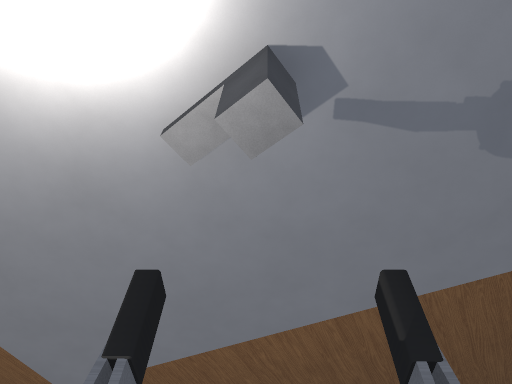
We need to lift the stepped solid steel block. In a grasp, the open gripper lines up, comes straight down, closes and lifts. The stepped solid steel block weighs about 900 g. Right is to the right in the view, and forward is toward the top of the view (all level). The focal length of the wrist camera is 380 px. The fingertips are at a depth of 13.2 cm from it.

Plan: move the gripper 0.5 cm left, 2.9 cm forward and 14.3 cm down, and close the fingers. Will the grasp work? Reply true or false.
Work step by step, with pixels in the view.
Open fingertips: (201, 74) and (321, 72)
Their height above the table: 3.6 cm
Way in: clear.
The fingers overlap it by 3.6 cm from their tips.
They meet a corner or a slope.
That's too steep for friction to hold.
Answer: false

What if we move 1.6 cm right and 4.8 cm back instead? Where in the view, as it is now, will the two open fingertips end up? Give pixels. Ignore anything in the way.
(216, 362) and (393, 364)

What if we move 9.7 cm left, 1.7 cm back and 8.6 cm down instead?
(32, 185) and (161, 184)

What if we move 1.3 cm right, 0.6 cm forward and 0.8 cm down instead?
(203, 255) and (413, 255)

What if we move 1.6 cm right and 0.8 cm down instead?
(211, 267) and (415, 268)

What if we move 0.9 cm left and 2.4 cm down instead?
(154, 238) and (339, 237)

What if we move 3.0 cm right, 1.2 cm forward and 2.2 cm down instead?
(252, 219) and (450, 219)

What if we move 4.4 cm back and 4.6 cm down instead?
(195, 273) and (340, 273)
